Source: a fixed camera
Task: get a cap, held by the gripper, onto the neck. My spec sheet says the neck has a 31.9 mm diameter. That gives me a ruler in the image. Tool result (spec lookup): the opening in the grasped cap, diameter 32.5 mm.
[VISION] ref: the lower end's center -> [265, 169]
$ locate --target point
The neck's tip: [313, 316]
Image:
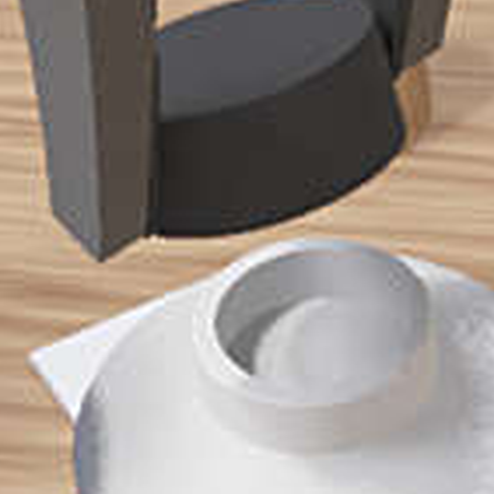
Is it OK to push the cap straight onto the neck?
No. Tilt the cap's back end 11° to the right and 19° nearer to the camera, pivoting on its lower end. Move the cap 3.9 mm to the right and 2.4 mm further from the camera. Then push it straight on.
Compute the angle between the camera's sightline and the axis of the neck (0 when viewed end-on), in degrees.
46°
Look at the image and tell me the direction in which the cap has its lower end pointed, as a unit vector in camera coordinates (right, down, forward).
[0.25, 0.85, 0.46]
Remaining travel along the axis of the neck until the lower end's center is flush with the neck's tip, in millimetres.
28.5 mm
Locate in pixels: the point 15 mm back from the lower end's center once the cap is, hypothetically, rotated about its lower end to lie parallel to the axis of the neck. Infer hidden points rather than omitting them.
[254, 76]
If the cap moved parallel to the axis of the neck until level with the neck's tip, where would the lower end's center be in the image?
[285, 332]
